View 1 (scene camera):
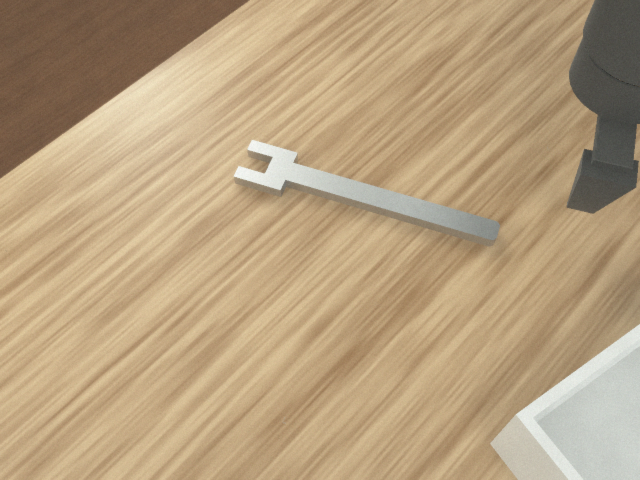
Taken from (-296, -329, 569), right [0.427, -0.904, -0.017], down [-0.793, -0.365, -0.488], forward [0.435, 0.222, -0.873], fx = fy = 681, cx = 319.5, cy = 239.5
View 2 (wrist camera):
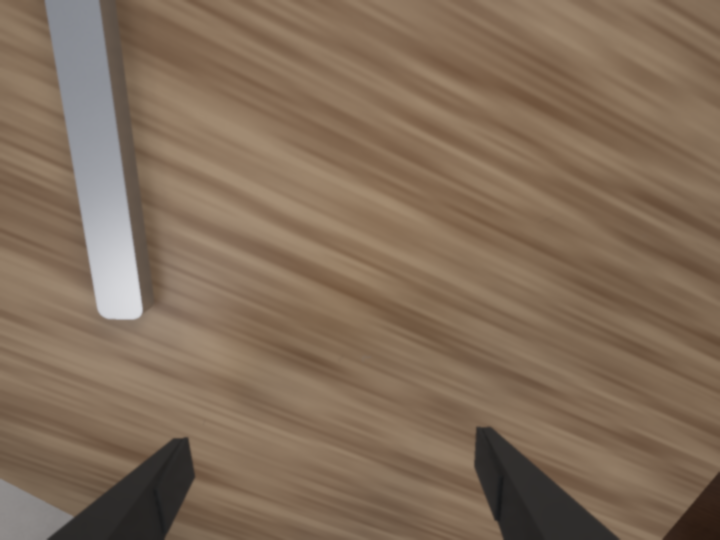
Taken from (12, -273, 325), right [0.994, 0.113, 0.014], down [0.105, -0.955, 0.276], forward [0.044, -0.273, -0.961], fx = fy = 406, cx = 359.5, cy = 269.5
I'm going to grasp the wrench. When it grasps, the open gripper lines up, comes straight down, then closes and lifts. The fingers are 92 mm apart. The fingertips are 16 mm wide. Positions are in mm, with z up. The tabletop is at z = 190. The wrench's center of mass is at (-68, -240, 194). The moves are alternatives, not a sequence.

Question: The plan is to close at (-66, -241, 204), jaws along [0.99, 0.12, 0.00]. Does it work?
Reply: No.

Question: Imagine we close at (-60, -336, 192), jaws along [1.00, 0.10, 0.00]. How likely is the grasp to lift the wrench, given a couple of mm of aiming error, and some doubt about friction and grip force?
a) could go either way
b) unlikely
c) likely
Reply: a

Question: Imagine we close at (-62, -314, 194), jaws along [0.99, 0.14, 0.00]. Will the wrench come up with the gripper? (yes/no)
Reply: yes

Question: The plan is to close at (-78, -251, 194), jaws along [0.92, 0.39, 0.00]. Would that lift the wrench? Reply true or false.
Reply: true
